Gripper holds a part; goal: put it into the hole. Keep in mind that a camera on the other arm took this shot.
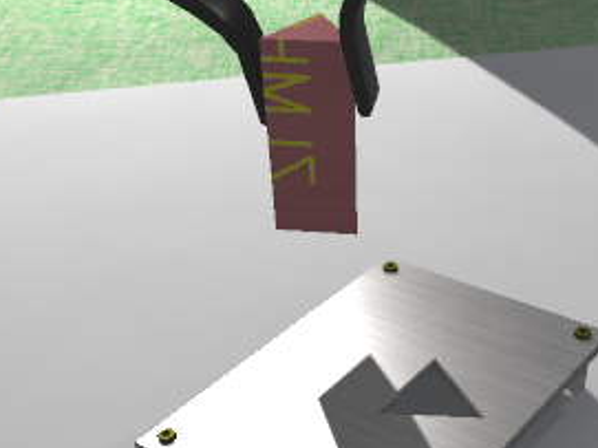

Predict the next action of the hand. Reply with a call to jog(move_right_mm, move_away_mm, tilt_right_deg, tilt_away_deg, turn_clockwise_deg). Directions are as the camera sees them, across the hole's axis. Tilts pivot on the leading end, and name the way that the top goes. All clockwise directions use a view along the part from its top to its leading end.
jog(24.9, -39.8, -2, 1, -1)
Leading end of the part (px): [320, 220]
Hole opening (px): [430, 395]
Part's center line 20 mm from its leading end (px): [316, 144]
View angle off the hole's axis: 51°
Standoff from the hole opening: 27 mm
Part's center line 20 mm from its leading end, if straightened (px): [313, 143]
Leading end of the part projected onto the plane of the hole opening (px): [328, 309]
